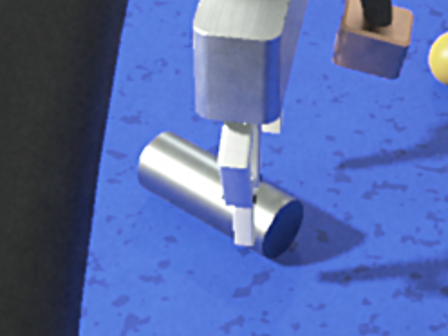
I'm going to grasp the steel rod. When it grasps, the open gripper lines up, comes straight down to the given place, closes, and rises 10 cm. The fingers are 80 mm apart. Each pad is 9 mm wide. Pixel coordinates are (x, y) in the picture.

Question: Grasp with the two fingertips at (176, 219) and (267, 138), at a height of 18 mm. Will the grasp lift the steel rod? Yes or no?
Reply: Yes
